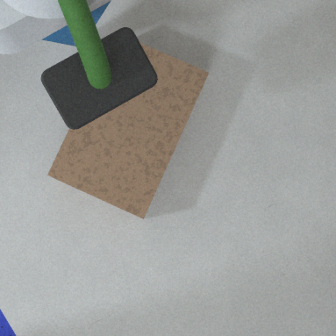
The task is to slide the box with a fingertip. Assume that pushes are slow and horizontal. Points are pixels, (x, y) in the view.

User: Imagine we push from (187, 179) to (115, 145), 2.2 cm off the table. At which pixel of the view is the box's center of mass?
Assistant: (129, 127)

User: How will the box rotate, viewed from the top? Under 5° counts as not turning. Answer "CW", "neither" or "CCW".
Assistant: CW
